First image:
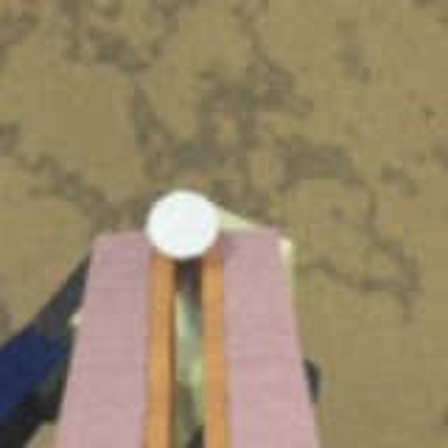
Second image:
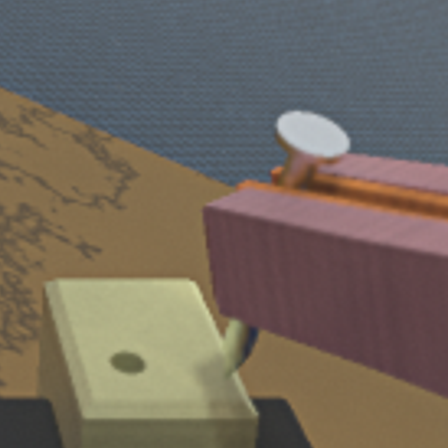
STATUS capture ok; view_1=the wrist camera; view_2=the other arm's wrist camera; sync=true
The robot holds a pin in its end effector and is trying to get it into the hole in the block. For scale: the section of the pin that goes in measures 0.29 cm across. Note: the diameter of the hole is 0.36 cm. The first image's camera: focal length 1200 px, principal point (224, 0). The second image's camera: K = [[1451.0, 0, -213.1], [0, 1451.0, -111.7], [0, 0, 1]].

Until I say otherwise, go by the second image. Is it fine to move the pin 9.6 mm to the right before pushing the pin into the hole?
No. That move goes the wrong way. Swing the pin's tail end 9.0° to the left and 7.9° further from the camera, pivoting on its tip. Move the pin 9.6 mm to the left. Then slide it straight in.
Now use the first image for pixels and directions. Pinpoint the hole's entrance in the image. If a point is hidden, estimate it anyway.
(144, 293)
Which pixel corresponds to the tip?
(196, 345)
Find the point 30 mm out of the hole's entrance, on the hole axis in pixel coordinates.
(124, 118)
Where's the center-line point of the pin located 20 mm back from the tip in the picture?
(188, 271)
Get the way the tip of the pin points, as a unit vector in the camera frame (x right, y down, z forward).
[0.02, 0.59, 0.80]
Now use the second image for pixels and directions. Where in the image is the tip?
(226, 378)
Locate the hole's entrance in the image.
(127, 362)
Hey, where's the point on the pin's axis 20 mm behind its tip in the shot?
(280, 224)
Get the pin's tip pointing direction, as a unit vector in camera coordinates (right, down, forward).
[-0.11, 0.87, 0.48]
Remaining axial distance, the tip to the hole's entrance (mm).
0.3 mm
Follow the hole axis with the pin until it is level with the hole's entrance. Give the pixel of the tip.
(226, 381)
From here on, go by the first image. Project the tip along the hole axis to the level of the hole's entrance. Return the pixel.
(196, 346)
